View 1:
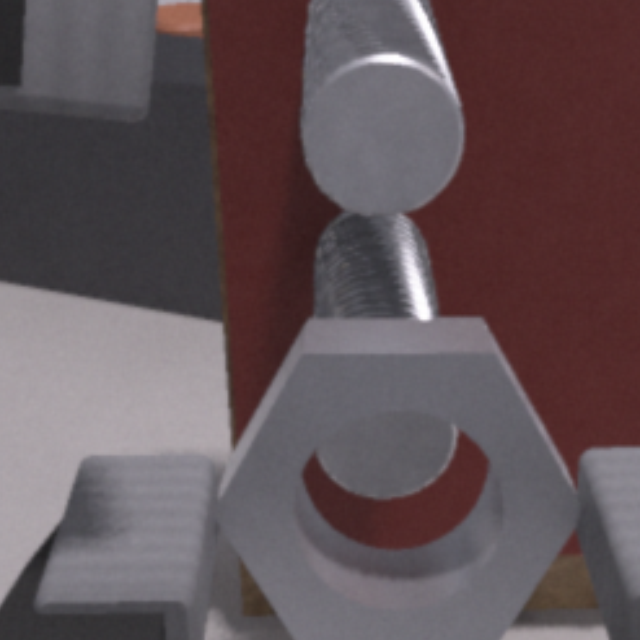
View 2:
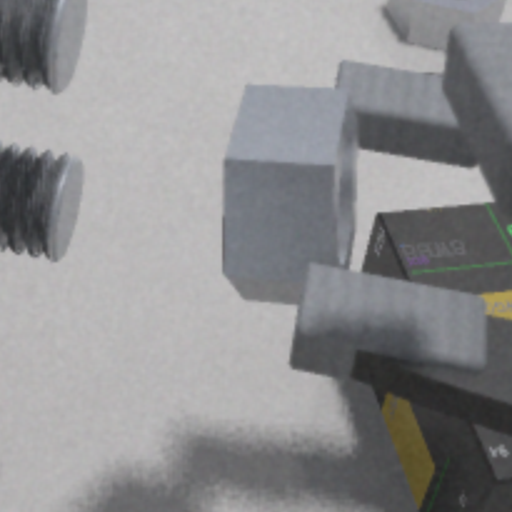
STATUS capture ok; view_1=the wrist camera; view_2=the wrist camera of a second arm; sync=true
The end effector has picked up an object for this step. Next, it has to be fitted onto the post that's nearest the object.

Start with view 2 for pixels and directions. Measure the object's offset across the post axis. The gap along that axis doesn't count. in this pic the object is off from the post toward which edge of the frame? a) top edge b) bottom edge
a
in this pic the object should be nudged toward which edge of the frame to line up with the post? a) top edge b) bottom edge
b
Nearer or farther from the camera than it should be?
nearer
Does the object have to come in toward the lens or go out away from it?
out
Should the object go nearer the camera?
No
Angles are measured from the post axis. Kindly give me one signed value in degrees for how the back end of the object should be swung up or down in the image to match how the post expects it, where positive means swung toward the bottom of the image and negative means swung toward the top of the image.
+7°
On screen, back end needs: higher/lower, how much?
Lower, 7°
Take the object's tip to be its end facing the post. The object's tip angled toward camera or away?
away
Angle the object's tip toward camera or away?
toward
